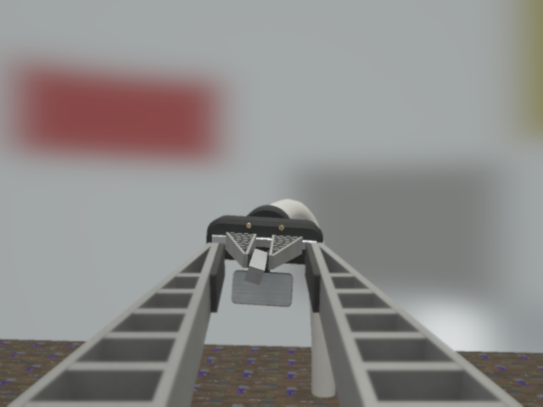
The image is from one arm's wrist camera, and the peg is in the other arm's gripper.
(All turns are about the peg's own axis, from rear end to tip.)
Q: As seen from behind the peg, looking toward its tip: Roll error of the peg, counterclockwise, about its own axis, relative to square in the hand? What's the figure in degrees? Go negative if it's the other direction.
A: +14
